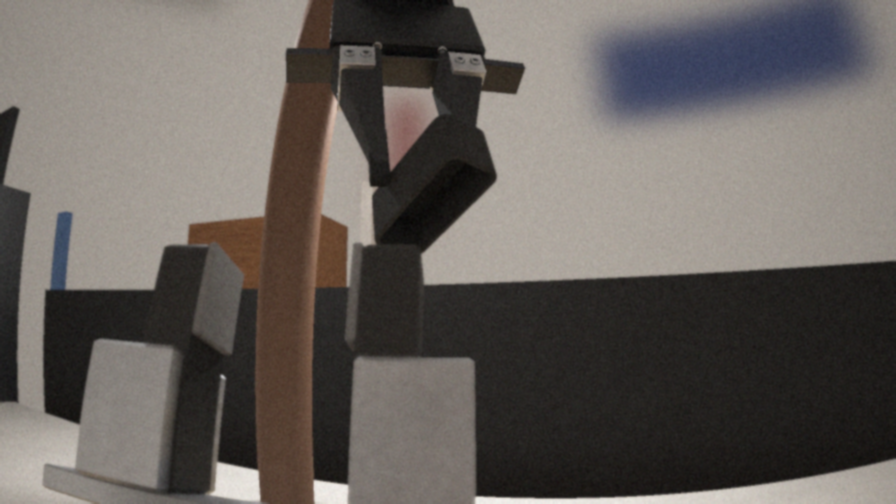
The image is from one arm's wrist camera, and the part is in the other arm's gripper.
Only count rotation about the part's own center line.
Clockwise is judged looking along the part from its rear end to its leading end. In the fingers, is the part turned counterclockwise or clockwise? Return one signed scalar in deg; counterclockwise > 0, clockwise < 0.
25
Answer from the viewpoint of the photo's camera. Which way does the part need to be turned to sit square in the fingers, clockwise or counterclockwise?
counterclockwise
